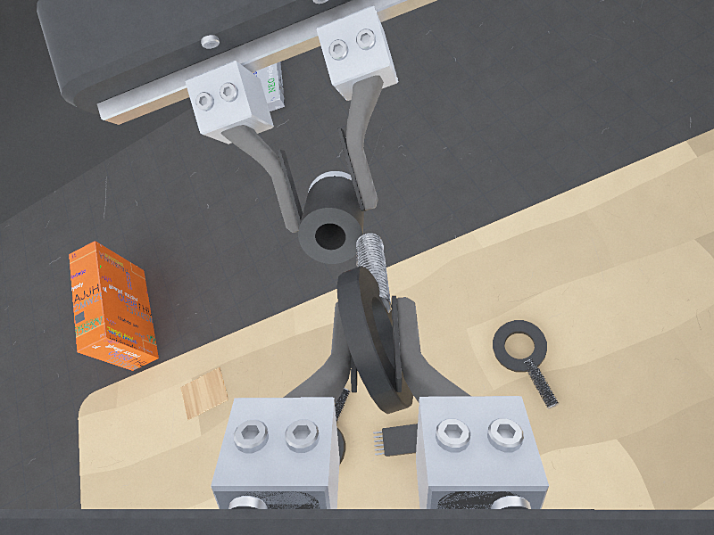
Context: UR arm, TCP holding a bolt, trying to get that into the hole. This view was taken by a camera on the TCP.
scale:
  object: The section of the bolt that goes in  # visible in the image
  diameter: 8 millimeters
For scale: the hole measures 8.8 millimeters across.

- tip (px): (369, 244)
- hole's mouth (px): (330, 236)
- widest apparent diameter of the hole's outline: 31 px
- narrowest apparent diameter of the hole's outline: 26 px
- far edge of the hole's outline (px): (329, 249)
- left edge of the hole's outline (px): (315, 235)
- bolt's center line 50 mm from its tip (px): (380, 370)
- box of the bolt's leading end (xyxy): [356, 232, 382, 255]
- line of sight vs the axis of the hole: 31°
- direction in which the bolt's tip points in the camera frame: [-0.02, -0.55, 0.83]
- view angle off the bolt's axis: 31°
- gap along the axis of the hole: 0.5 mm
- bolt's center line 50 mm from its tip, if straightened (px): (366, 371)
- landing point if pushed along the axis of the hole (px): (369, 243)

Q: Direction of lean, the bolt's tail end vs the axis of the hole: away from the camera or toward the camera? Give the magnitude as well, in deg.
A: toward, 1°

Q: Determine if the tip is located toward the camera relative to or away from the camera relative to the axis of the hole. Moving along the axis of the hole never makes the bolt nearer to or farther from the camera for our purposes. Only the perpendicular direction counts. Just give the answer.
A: away

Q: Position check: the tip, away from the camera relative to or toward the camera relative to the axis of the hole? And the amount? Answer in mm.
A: away, 1.1 mm

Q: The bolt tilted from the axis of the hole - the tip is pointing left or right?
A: left
